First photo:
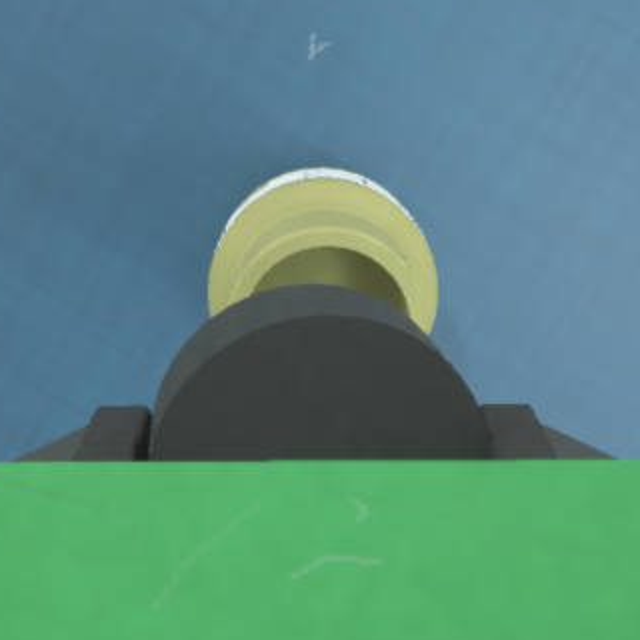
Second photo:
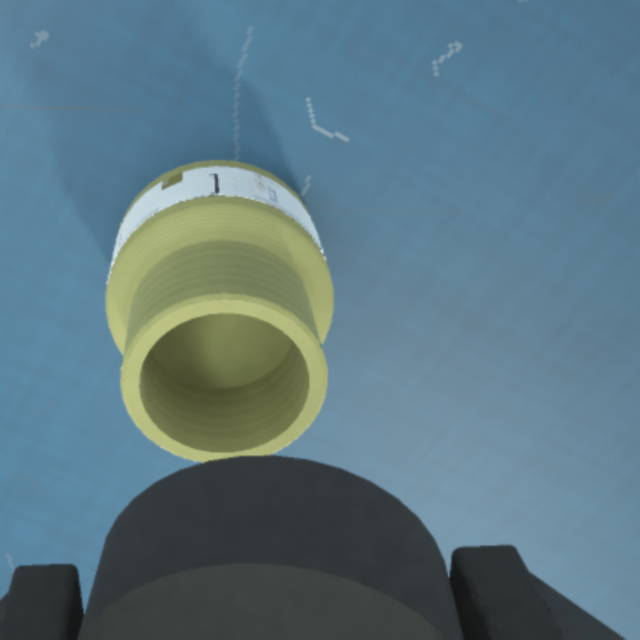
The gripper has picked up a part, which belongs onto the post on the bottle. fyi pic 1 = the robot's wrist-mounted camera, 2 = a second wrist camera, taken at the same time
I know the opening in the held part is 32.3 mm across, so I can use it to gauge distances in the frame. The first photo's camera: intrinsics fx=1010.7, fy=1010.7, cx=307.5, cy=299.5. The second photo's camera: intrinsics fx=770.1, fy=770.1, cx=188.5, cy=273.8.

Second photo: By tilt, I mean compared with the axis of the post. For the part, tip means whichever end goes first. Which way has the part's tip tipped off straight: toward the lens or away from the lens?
Away from the lens, by 2°.
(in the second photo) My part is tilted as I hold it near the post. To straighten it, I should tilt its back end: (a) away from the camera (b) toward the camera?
a
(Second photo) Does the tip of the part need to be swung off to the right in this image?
No.
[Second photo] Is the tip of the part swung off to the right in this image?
Yes.
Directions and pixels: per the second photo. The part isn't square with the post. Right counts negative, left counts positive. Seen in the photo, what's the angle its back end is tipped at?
6°
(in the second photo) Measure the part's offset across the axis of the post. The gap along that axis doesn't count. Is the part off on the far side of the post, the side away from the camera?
No
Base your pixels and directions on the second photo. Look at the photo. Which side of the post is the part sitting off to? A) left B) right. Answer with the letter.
B
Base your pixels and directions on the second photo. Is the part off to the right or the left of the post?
It's off to the right.
